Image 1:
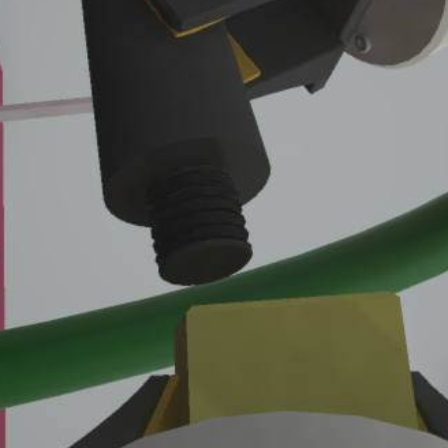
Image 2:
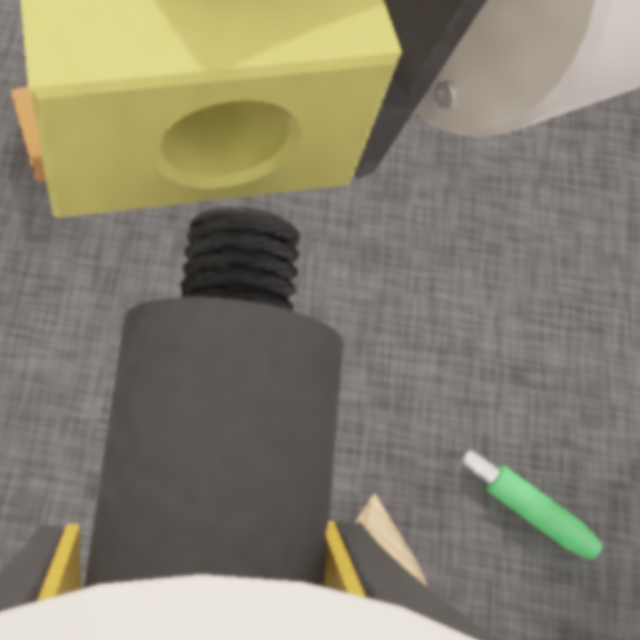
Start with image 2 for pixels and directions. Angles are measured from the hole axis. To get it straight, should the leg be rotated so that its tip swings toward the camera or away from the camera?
Away from the camera
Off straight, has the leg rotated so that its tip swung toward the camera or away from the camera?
Toward the camera
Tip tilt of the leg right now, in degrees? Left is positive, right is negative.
-17°
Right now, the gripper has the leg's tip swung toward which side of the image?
Right
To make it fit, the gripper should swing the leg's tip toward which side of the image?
Left
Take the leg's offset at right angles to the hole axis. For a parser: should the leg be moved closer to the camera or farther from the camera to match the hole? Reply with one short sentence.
It should be moved closer to the camera.
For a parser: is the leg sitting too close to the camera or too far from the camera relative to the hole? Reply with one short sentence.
It is too far from the camera.
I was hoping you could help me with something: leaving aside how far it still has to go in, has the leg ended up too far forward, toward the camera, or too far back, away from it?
back
